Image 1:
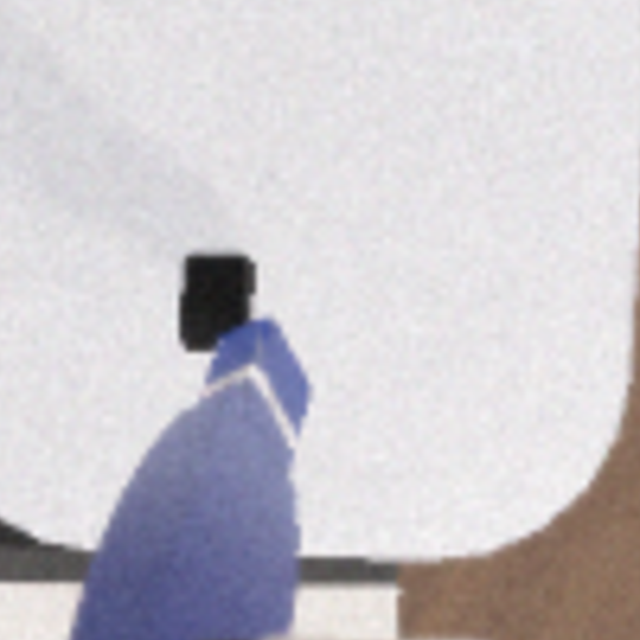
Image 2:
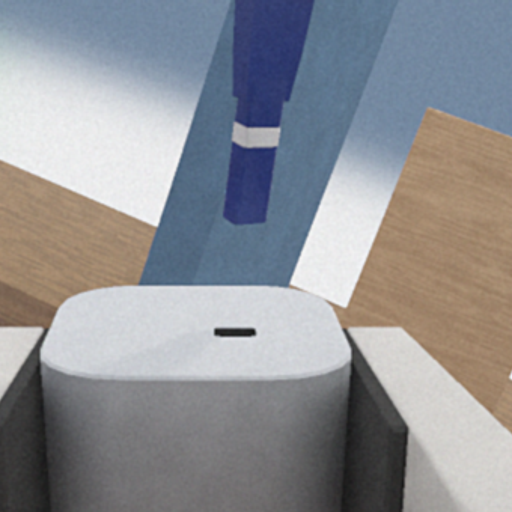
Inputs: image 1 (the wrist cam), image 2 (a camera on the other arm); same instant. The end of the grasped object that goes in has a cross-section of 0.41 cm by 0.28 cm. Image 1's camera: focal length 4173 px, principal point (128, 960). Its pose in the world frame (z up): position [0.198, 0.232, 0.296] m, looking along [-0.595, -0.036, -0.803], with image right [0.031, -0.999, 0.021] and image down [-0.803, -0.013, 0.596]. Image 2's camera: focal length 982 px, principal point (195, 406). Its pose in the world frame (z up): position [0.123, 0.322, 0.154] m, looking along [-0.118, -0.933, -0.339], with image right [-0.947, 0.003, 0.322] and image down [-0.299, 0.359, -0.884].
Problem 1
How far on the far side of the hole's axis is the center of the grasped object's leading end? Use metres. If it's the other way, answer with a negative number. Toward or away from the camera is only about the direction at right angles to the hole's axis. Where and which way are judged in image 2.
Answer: 0.002
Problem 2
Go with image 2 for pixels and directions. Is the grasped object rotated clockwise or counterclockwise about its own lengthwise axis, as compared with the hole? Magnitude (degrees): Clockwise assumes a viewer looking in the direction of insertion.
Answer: 30° counterclockwise
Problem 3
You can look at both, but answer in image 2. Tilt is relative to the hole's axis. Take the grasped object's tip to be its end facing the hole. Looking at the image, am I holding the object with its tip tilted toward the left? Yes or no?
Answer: Yes
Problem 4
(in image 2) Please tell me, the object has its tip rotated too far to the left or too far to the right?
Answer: Too far to the left.
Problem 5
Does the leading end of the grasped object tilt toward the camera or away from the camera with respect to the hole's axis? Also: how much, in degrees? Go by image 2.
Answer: 7° away
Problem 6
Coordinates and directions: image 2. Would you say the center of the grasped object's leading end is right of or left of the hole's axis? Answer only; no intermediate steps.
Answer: Right
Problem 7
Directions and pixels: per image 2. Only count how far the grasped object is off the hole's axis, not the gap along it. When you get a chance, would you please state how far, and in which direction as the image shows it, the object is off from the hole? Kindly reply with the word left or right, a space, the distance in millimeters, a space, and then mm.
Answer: right 1 mm
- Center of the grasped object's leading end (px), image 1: (265, 366)
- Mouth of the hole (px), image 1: (217, 303)
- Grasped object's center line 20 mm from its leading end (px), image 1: (221, 508)
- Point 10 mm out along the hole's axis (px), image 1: (224, 339)
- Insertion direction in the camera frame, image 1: [-0.01, -0.31, 0.95]
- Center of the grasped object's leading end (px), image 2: (244, 219)
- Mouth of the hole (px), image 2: (235, 332)
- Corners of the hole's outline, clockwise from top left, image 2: (213, 327), (255, 327), (257, 336), (213, 336)
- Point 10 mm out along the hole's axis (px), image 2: (236, 239)
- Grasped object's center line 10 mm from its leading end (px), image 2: (257, 122)
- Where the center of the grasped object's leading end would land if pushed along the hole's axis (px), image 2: (242, 327)
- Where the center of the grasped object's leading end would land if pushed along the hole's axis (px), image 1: (255, 322)
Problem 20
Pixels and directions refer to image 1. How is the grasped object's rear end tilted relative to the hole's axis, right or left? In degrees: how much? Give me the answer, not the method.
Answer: 7° left
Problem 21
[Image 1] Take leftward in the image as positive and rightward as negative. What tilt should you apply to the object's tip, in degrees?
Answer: 7°
